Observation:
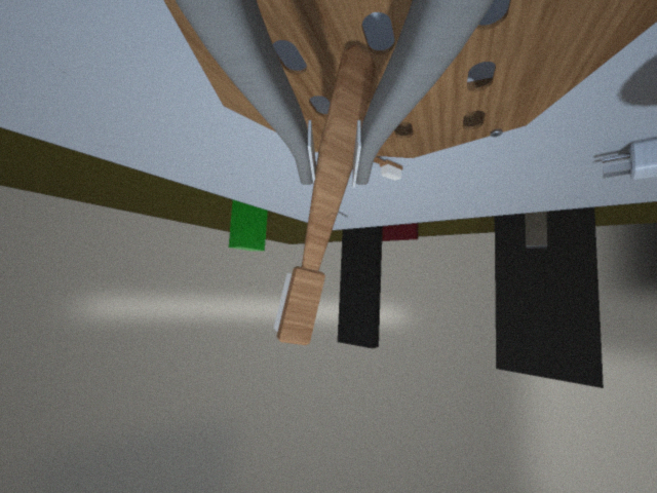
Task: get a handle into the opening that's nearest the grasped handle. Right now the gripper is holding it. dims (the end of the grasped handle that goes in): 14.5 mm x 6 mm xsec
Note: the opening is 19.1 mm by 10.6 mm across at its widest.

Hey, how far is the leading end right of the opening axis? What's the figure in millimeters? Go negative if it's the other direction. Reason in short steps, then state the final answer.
Leading end at (361, 52), opening at (378, 35)
Gap along the axis ≈ 4.7 mm
Pushed straight in, it lands at (362, 41)
Its miss has a component of 16.5 px left
Scale that way ≈ 2.64 px/mm
Offset = 16.5 / 2.64 = 6.2 mm
=> -6.2
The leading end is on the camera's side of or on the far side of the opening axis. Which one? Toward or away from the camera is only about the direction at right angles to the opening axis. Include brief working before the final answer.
Leading end at (361, 52), opening at (378, 35)
Gap along the axis ≈ 4.7 mm
Pushed straight in, it lands at (362, 41)
Its miss has a component of 5.6 px away from the camera
Scale that way ≈ 2.21 px/mm
Offset = 5.6 / 2.21 = 2.5 mm
=> Far side
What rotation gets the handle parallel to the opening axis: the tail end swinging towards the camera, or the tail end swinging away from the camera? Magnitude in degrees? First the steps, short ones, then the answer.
If it were straight, the handle would be seen about 49° from end-on
It's seen about 49° from end-on
Its tail end leans 49 - 49 = 0°
=> 0°
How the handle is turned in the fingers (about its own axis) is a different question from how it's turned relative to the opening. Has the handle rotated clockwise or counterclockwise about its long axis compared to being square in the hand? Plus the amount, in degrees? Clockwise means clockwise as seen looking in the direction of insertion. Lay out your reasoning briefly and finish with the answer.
Across its leading end, its midline runs from (352, 46) to (370, 58)
Square in the fingers, that would run from (350, 50) to (372, 54)
So it's rolled about 26° clockwise
=> 26° clockwise
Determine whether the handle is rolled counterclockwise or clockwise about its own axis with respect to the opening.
Counterclockwise
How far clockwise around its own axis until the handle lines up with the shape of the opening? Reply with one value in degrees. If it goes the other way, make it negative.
43
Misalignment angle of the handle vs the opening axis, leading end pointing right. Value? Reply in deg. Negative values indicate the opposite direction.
10
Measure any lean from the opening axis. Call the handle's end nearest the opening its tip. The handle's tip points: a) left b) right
b
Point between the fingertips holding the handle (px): (334, 176)
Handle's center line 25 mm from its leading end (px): (347, 111)
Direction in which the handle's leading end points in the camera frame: [0.22, -0.97, 0.11]
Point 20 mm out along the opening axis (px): (377, 84)
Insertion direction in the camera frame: [0.05, -0.99, 0.11]
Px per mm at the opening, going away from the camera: 2.3
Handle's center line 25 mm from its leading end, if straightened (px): (359, 113)
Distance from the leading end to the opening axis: 6.8 mm
